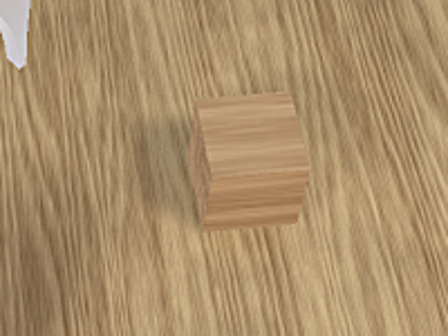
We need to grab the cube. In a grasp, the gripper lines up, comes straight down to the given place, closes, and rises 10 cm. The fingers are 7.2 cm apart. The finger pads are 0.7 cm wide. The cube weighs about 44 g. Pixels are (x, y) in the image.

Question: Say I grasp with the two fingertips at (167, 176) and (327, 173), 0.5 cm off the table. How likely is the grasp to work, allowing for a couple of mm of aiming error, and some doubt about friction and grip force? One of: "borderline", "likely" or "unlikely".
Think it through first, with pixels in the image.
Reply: Way in: clear.
The fingers overlap it by 3.7 cm from their tips.
Width at the pads: 4.2 cm
Once gripped, the pads press on it head-on.
Weight: about 44 g
Center of mass: (246, 162), 0.4 cm horizontally from the middle of where it's gripped
The pads can hold that.
Answer: likely
